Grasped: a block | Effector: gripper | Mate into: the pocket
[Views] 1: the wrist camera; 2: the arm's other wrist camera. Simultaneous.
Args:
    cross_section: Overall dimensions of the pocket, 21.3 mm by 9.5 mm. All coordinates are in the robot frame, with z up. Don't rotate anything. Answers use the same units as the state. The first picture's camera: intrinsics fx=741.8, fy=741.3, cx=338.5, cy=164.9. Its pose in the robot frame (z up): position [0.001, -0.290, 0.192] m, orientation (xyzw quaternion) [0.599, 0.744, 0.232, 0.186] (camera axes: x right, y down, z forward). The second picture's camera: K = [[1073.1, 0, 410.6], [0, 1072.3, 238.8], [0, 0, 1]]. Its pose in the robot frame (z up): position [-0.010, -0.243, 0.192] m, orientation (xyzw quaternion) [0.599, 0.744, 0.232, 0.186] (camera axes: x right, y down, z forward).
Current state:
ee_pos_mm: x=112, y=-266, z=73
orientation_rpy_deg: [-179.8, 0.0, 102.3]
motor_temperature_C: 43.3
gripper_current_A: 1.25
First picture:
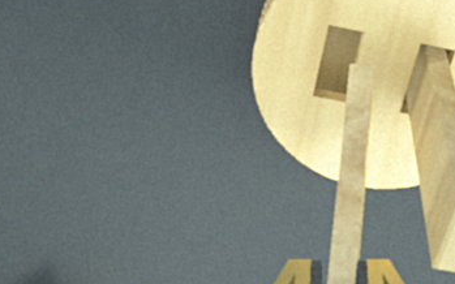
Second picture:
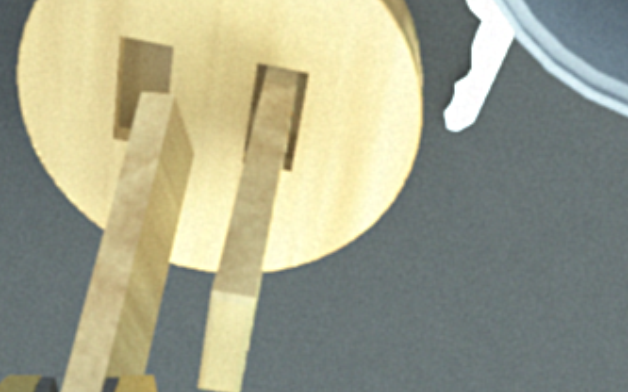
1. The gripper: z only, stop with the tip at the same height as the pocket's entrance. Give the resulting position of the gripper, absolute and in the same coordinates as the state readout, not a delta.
x=112, y=-266, z=66
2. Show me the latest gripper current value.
1.25 A
